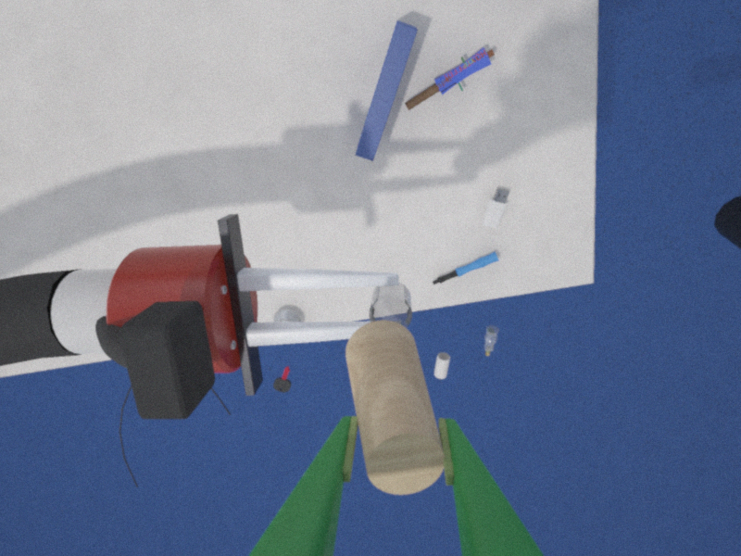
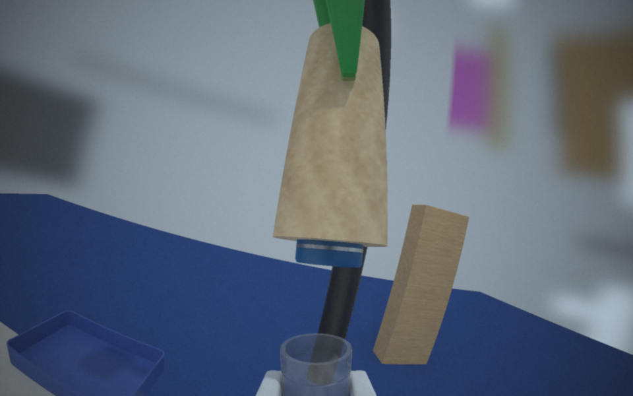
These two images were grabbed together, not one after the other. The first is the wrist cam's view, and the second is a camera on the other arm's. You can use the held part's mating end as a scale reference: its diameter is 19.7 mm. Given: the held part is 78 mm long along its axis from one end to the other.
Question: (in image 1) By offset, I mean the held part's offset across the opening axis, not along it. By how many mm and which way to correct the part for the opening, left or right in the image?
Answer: 4.6 mm right

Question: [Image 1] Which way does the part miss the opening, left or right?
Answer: left

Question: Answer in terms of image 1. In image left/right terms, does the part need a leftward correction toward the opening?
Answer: No

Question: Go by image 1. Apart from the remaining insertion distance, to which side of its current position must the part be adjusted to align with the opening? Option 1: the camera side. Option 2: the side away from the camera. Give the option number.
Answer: 1

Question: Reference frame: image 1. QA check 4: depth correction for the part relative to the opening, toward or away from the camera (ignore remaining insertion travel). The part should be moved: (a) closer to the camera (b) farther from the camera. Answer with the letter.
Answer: a

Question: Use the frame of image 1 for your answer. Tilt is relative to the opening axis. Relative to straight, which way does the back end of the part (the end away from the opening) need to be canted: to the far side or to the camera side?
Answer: Camera side

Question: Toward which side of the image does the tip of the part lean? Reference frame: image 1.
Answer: Left
